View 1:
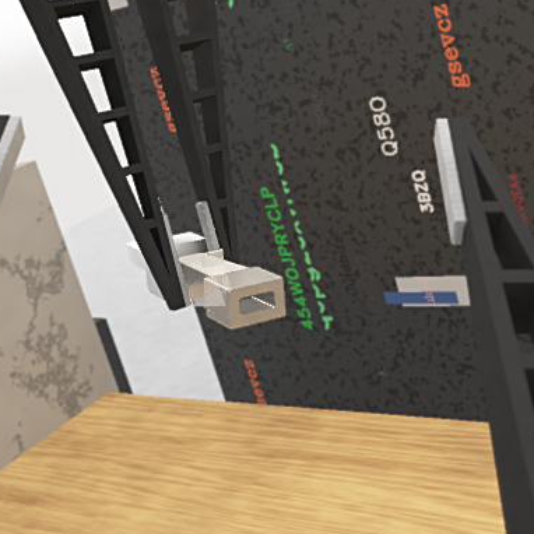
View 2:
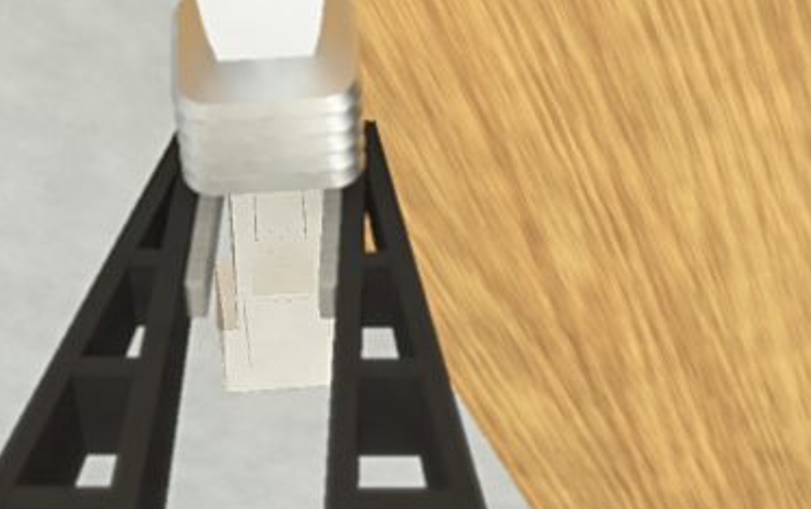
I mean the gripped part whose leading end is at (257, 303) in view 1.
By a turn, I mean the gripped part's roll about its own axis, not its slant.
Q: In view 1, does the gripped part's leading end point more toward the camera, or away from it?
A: Toward

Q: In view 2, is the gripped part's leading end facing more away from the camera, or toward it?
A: Away

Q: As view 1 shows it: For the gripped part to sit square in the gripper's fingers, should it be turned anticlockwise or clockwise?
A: Anticlockwise

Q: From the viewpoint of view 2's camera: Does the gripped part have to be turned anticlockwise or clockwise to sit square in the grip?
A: Clockwise

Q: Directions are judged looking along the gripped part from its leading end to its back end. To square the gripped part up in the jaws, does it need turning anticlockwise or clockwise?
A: Anticlockwise
